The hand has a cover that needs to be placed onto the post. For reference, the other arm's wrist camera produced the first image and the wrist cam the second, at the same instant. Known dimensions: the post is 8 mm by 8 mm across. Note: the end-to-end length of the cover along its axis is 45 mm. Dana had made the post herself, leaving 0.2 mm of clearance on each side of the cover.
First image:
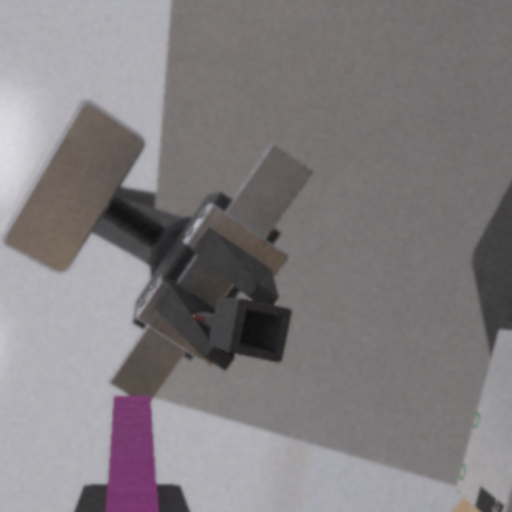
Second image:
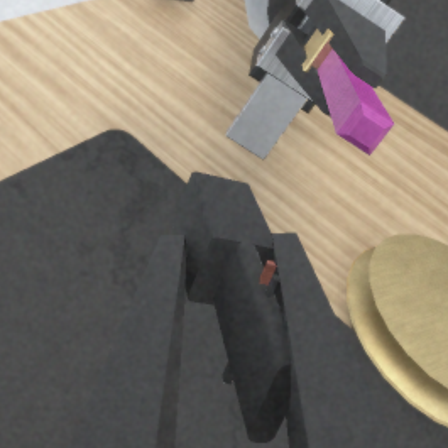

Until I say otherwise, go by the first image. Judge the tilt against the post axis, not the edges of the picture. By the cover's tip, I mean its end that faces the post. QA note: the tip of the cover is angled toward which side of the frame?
Right
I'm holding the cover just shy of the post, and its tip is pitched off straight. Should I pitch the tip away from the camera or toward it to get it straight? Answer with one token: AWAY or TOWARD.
AWAY
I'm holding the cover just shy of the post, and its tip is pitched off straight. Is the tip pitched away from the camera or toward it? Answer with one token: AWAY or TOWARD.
TOWARD
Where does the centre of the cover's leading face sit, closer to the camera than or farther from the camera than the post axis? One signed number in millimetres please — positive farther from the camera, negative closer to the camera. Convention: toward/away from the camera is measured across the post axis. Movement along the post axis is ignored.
-9.0
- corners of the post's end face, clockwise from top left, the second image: (363, 115), (384, 128), (369, 148), (348, 134)
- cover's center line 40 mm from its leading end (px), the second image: (265, 372)
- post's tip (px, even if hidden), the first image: (132, 408)
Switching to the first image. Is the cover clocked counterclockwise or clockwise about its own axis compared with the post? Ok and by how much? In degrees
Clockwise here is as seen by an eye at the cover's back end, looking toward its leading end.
counterclockwise, 12.4 degrees
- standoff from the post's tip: 3.5 mm
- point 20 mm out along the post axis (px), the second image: (386, 176)
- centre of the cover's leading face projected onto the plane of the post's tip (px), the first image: (264, 336)
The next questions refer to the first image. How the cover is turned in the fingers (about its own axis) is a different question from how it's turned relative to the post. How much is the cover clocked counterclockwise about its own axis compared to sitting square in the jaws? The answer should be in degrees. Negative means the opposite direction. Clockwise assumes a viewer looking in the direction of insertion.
-21.5
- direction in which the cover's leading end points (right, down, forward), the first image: [0.07, 0.00, -1.00]
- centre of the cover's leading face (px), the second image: (211, 203)
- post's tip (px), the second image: (366, 131)
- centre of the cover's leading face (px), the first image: (260, 330)
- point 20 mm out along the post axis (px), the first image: (132, 370)
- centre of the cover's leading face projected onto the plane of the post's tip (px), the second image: (212, 195)
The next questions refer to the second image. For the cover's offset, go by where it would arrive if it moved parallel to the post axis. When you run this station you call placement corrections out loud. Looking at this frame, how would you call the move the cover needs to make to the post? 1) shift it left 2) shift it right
2
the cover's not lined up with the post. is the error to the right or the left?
to the left
